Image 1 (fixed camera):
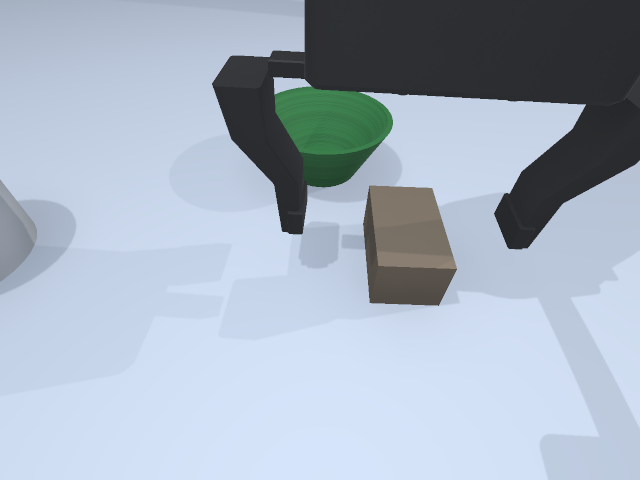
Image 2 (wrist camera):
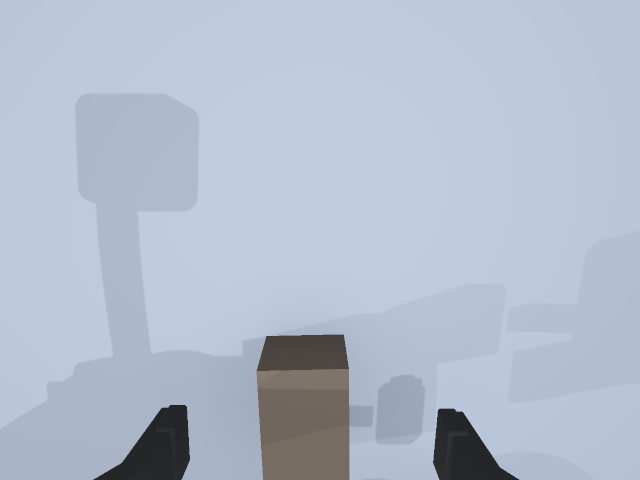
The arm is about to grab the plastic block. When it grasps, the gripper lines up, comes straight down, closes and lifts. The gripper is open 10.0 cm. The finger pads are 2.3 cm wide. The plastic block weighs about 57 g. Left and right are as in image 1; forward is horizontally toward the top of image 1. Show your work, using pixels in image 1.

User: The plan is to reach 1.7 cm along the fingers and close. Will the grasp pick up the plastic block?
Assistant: Open fingertips: [305, 239] and [487, 252]
Their height above the table: 1.2 cm
Way in: clear.
The fingers overlap it by 1.9 cm from their tips.
Width at the pads: 3.5 cm
Once gripped, the pads press on it head-on.
Weight: about 57 g
Center of mass: [402, 242], 0.1 cm horizontally from the middle of where it's gripped
The pads can hold that.
Answer: Yes.
